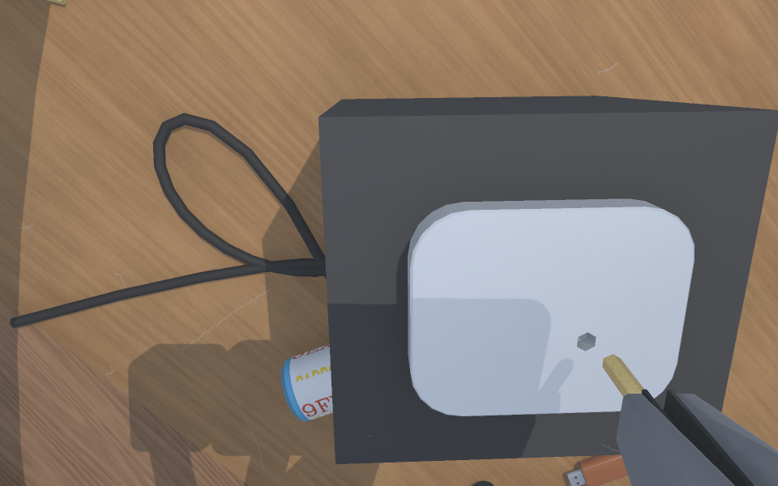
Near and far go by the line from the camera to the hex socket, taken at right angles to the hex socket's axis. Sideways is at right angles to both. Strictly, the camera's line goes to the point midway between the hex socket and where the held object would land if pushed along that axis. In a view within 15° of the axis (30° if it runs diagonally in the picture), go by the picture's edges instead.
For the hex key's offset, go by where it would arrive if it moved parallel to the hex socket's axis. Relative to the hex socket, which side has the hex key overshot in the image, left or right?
Right
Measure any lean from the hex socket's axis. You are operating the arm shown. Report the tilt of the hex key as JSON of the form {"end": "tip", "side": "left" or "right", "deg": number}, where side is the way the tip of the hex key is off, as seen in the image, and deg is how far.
{"end": "tip", "side": "right", "deg": 2.7}
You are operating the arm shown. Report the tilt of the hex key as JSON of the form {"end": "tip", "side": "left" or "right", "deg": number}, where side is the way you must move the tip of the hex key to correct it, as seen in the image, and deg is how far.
{"end": "tip", "side": "left", "deg": 2.7}
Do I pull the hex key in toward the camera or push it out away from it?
Push it out away from the camera, 1.7 mm.
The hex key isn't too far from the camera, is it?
No, it isn't.
